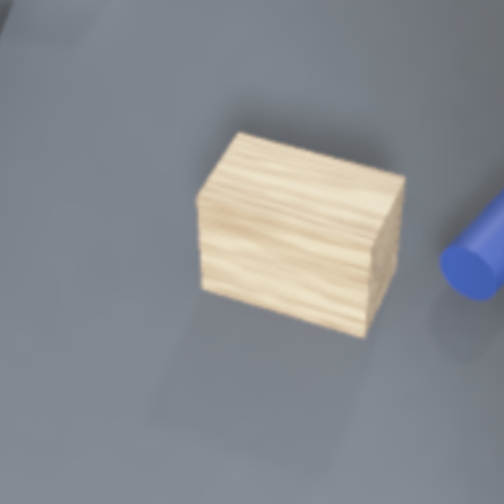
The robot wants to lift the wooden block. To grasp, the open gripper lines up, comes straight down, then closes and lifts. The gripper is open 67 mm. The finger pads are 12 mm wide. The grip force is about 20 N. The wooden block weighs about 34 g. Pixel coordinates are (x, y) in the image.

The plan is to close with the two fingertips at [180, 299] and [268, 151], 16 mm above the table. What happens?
It's held firmly, and lifts cleanly.
